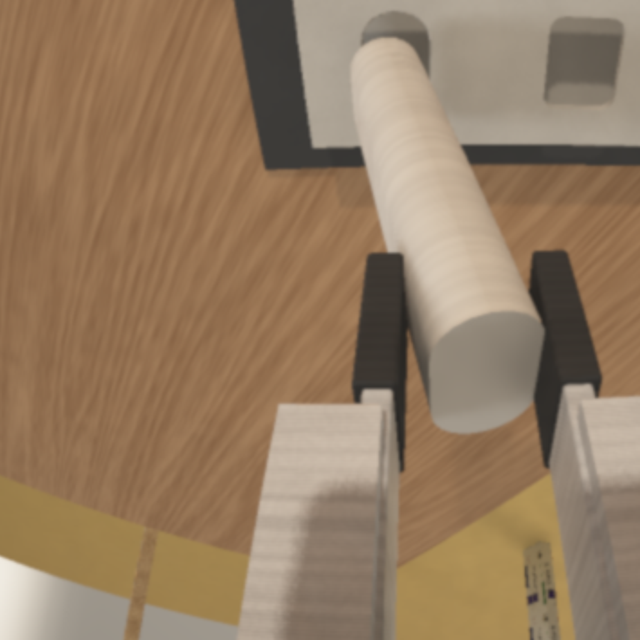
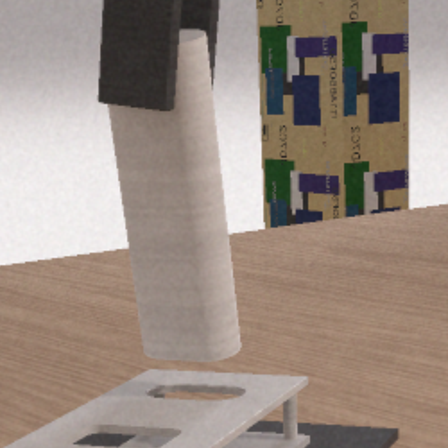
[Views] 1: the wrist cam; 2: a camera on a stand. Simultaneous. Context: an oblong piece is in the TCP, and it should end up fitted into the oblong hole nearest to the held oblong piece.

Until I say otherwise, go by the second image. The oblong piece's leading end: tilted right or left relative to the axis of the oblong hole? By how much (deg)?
Right, 4°

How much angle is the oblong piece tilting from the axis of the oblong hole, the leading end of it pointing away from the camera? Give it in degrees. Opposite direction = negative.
11

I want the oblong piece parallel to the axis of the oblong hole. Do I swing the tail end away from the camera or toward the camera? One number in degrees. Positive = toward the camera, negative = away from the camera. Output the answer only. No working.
-11

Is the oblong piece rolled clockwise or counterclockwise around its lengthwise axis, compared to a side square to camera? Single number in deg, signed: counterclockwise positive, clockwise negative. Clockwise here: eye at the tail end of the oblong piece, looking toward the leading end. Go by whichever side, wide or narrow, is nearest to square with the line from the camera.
-25

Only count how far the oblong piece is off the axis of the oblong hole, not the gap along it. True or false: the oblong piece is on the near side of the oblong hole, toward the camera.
False
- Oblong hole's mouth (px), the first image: (396, 64)
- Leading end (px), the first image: (386, 91)
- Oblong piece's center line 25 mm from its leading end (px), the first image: (401, 134)
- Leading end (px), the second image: (191, 348)
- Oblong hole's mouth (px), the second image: (195, 391)
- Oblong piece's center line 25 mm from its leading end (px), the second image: (183, 281)
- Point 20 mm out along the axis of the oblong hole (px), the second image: (192, 336)
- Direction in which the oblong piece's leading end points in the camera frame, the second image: [0.10, 0.88, 0.47]
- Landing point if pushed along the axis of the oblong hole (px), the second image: (194, 389)
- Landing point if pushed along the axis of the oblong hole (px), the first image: (388, 68)

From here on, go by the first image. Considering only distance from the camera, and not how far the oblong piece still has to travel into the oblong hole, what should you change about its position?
Move it closer to the camera

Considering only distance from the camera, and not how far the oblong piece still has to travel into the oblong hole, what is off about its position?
It is too far from the camera
